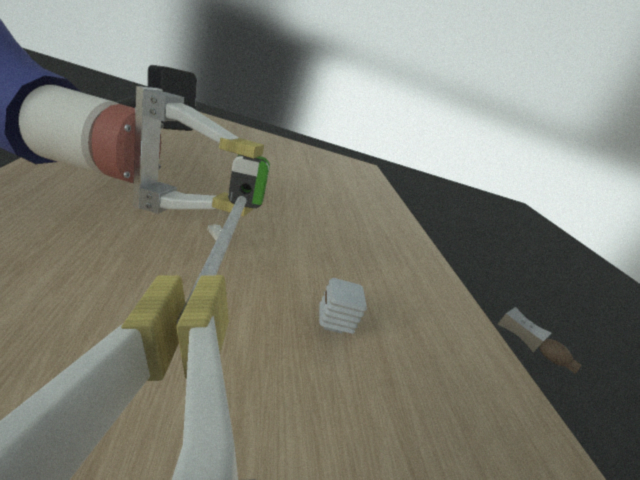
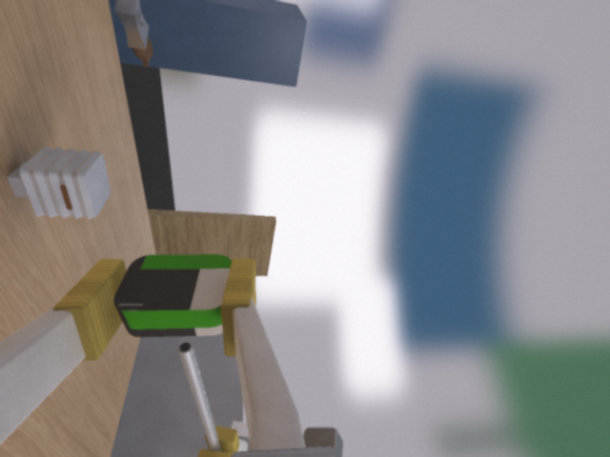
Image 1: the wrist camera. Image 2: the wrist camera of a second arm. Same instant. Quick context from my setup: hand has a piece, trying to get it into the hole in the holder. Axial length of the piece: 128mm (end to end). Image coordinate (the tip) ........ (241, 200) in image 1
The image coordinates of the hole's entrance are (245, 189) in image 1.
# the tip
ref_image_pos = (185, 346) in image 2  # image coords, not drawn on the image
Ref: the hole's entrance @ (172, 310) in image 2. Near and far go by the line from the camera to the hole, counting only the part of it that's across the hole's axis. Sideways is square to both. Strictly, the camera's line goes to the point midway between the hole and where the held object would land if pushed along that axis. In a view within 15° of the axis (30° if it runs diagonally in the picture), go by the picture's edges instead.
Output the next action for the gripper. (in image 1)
It's lined up and straight, so guide it straight in.
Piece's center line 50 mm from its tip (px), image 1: (228, 229)
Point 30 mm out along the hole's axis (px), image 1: (239, 202)
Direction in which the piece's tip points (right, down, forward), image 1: [-0.07, -0.42, 0.91]
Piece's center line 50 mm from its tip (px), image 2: (200, 399)
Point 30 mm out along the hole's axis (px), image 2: (186, 353)
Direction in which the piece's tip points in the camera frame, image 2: [0.07, -0.78, -0.63]
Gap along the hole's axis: 26.0 mm
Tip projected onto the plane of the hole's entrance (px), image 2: (173, 309)
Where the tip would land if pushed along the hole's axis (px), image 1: (246, 189)
